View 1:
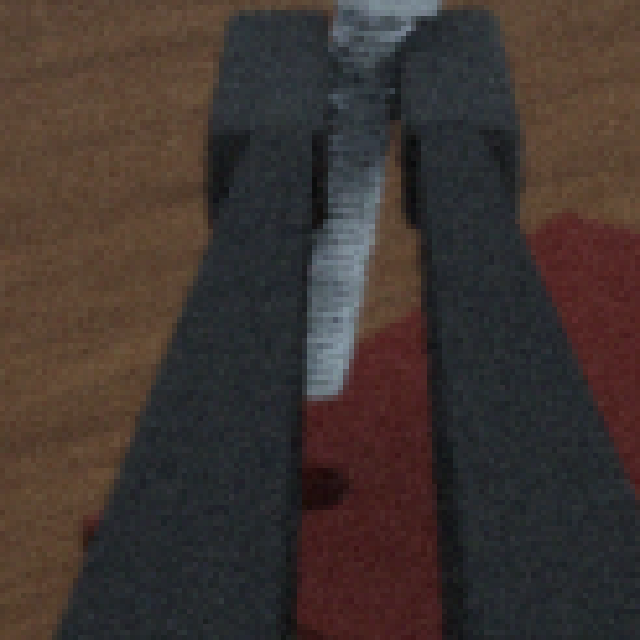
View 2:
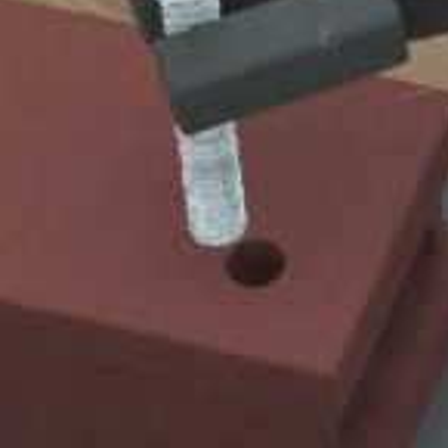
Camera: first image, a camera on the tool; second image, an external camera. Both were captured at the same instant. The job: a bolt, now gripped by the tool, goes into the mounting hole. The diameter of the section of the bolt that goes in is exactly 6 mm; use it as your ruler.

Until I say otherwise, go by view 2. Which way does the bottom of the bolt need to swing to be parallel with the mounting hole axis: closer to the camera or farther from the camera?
farther

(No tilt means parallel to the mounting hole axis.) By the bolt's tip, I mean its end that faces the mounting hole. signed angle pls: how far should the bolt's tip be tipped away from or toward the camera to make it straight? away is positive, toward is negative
+10°

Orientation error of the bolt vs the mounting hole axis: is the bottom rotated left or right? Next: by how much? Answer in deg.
left, 4 deg

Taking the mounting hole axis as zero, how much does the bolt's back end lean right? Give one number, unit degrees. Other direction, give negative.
4

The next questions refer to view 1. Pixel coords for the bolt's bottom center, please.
[308, 378]

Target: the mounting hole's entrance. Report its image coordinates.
[310, 488]

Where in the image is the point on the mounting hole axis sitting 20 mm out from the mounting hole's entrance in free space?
[309, 251]

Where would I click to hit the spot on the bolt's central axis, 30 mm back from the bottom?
[371, 34]

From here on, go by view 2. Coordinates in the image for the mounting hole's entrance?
[255, 263]

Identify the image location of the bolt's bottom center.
[218, 228]

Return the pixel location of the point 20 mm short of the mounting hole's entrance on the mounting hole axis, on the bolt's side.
[230, 142]

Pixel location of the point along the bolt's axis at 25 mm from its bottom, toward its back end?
[194, 40]

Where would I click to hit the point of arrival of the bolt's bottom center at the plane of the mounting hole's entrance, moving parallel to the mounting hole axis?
[228, 273]

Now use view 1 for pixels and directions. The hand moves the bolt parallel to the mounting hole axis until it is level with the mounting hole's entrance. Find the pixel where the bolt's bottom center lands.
[308, 466]
